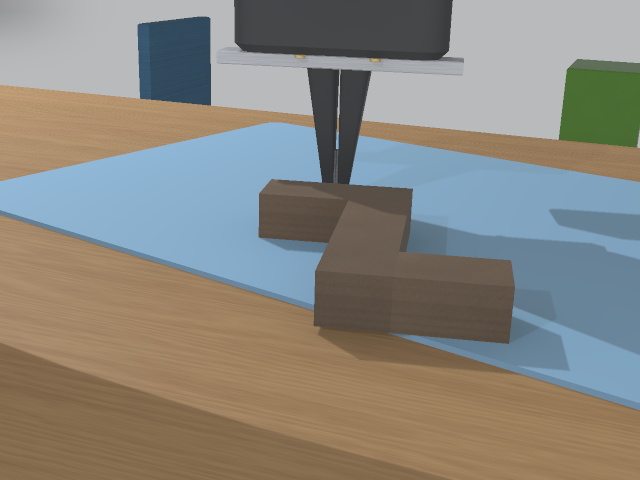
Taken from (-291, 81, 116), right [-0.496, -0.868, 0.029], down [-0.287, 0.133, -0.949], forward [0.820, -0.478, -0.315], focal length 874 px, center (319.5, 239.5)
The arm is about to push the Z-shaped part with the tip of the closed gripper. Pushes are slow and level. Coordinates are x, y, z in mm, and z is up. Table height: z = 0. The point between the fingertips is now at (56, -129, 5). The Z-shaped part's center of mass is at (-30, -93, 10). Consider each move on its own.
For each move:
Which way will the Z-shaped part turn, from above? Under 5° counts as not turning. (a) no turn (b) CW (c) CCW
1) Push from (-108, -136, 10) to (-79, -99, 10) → b
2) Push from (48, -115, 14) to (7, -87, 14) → c
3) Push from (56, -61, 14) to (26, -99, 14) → b
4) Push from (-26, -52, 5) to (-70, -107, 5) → c
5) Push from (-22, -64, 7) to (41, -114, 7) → b
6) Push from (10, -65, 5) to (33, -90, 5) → b
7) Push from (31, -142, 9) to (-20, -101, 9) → a
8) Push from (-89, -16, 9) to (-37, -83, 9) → a
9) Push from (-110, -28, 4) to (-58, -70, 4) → a
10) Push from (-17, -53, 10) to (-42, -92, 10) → c
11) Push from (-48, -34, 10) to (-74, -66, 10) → c
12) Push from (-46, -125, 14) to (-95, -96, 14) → b
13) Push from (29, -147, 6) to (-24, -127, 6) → b
